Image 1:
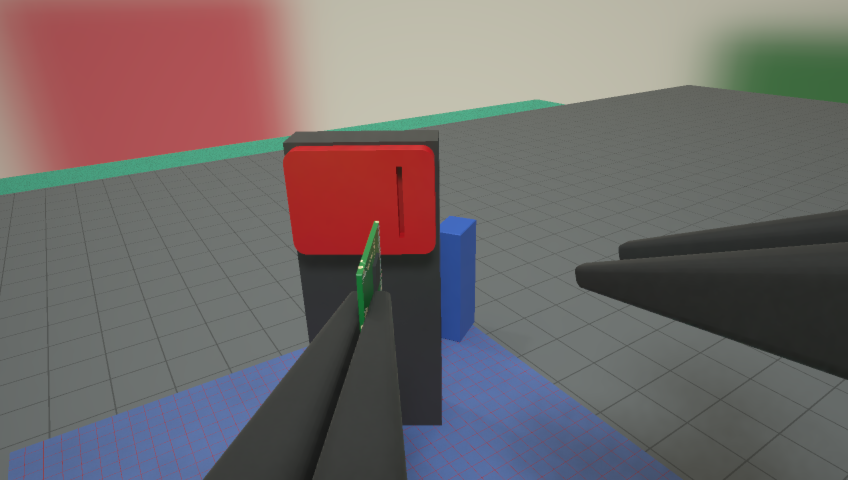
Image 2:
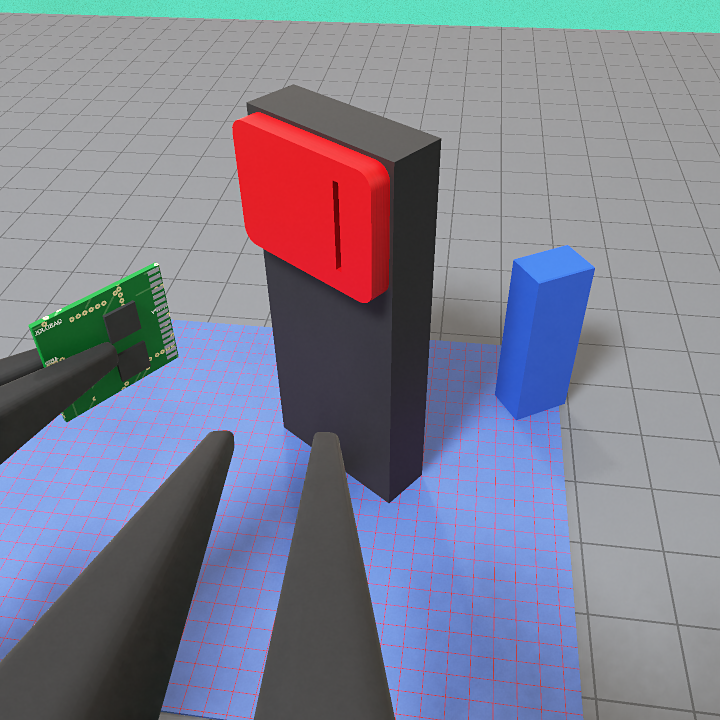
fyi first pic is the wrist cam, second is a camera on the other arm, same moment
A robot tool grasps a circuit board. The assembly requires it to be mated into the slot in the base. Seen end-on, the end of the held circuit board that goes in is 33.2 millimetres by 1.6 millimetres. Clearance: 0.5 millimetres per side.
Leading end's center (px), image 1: (378, 266)
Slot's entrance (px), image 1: (400, 203)
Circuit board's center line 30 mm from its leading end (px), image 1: (366, 314)
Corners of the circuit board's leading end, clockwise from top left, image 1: (374, 220), (379, 221), (383, 309), (378, 309)
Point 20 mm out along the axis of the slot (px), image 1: (396, 219)
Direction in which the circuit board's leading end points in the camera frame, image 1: [0.03, -0.41, 0.91]
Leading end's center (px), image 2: (168, 311)
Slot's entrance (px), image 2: (337, 228)
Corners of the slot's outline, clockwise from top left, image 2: (332, 180), (338, 182), (341, 272), (336, 269)
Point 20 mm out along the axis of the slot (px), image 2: (293, 252)
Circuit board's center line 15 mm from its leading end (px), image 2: (123, 336)
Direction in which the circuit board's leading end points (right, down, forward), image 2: [0.69, -0.48, 0.54]
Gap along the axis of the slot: 66.7 mm
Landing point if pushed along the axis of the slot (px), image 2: (333, 222)
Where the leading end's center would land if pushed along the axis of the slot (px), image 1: (396, 199)
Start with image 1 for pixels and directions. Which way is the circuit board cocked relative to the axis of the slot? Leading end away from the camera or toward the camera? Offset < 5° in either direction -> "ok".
ok
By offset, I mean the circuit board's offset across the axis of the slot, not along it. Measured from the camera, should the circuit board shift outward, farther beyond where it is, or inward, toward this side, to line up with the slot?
Outward
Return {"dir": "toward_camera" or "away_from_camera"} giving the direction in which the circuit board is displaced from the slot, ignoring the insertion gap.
{"dir": "toward_camera"}
